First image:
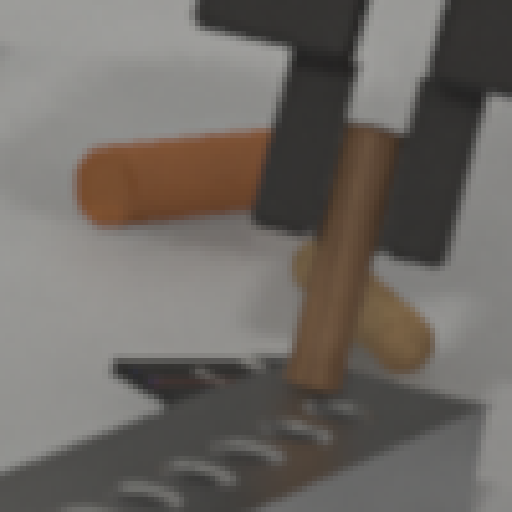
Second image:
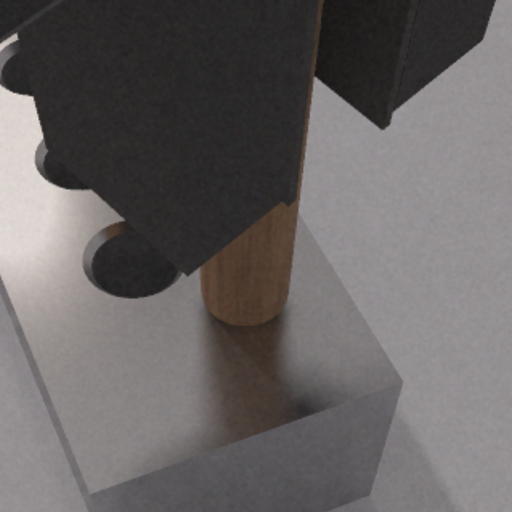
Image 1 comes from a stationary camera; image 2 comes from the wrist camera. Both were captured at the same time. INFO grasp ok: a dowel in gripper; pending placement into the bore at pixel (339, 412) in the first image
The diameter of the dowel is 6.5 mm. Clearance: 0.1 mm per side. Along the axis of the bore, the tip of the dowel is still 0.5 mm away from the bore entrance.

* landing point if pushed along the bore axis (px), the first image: (311, 388)
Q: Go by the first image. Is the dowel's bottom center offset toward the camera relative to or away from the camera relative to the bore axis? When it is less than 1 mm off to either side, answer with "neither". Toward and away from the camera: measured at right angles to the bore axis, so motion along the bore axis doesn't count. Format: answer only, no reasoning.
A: away
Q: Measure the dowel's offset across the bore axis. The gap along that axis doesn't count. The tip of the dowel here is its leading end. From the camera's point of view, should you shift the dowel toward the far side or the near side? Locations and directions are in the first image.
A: The near side
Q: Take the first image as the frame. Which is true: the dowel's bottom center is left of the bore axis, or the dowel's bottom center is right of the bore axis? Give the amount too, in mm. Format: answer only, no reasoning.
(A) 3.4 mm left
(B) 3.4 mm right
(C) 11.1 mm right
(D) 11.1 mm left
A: A
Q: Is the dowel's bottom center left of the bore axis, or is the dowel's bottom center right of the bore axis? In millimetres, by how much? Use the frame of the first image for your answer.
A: left, 3.4 mm
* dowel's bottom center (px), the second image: (244, 287)
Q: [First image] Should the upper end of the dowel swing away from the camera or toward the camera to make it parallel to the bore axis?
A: toward
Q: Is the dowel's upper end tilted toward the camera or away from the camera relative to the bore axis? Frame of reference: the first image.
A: away
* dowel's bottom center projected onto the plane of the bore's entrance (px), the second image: (244, 293)
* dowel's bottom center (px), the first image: (312, 383)
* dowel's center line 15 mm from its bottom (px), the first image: (344, 253)
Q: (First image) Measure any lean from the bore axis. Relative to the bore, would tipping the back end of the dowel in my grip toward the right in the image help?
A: No
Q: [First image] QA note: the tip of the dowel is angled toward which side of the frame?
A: Left
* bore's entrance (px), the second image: (134, 257)
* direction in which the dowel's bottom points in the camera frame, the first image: [-0.20, 0.96, 0.18]
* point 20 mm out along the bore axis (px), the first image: (368, 236)
